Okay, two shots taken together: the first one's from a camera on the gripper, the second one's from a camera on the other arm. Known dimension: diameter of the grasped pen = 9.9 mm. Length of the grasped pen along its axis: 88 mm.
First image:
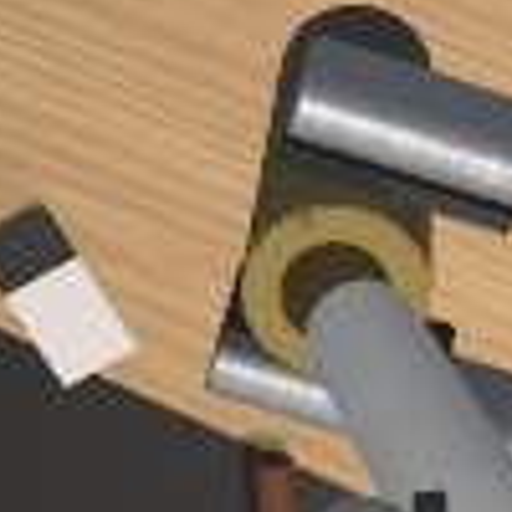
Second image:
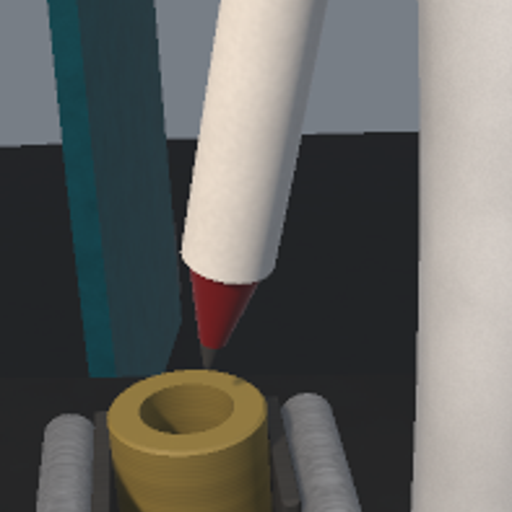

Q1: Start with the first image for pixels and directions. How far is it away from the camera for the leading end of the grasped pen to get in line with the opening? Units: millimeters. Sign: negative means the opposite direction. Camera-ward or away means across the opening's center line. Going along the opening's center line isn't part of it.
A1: 2.9

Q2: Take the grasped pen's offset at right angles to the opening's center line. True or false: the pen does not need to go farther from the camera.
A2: False

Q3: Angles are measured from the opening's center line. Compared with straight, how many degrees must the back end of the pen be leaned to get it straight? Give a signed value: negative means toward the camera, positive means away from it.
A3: +9°

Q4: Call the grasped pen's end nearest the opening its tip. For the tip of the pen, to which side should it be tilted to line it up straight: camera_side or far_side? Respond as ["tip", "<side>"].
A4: ["tip", "camera_side"]

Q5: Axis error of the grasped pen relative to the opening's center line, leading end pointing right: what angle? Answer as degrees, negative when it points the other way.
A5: -11

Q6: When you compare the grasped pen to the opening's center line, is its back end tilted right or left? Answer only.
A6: Right

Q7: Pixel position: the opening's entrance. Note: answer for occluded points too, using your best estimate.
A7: (335, 293)

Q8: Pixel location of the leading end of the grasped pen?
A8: (334, 287)

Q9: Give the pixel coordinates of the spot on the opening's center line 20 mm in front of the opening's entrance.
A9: (326, 391)

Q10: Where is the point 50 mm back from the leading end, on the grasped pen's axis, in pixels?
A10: (447, 479)

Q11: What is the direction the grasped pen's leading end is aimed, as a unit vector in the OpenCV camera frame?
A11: [-0.27, -0.24, 0.93]

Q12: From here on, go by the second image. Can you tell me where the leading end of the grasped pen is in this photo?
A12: (208, 366)

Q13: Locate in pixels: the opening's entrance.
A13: (186, 408)

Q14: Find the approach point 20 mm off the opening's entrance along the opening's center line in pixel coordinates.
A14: (172, 247)

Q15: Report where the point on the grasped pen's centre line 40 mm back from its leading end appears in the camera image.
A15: (268, 36)

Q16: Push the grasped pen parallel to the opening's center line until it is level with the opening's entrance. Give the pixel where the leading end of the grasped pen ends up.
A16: (210, 402)

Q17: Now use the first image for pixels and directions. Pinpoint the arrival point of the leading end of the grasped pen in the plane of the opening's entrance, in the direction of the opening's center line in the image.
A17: (336, 265)

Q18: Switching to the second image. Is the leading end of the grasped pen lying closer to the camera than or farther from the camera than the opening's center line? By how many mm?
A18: Farther, 0.8 mm

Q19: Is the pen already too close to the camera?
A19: No
